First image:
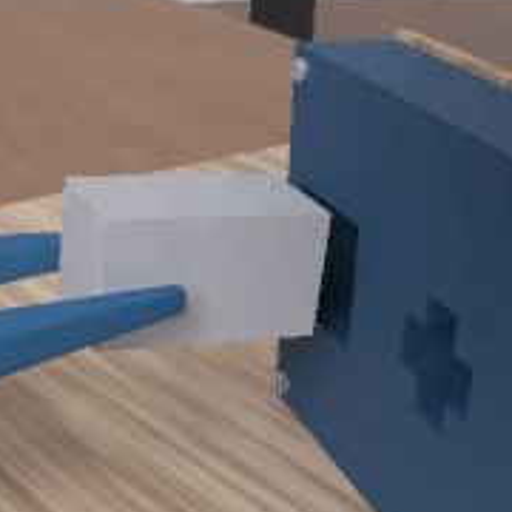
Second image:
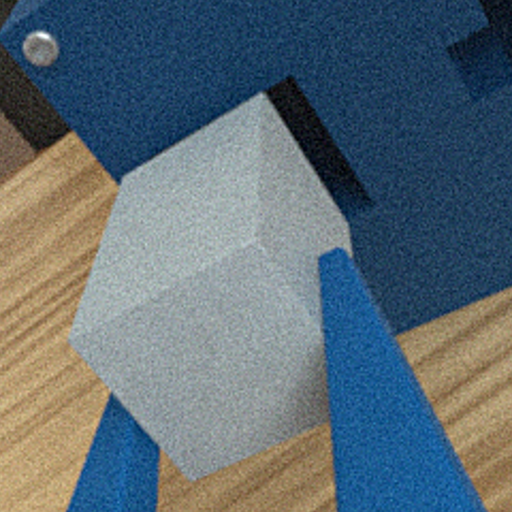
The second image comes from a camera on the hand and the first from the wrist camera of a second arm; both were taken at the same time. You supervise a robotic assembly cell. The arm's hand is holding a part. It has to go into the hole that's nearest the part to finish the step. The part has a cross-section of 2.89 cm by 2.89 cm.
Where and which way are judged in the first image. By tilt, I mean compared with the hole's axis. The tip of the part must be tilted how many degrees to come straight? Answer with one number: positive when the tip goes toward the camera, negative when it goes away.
+5°

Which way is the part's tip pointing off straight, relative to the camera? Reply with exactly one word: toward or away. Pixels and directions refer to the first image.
away

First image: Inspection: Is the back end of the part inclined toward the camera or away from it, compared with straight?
The back end is inclined 5° toward the camera.

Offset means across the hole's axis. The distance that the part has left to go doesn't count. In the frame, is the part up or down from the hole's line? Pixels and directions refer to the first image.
It's up from the line in the frame.

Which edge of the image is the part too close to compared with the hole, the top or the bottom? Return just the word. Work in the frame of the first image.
top

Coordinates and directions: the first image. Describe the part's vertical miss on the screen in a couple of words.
Too far up

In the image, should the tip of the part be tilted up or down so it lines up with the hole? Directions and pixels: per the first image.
up

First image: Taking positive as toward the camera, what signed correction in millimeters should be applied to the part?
+2.3 mm

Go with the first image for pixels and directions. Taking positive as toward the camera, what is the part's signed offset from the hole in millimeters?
-2.3 mm
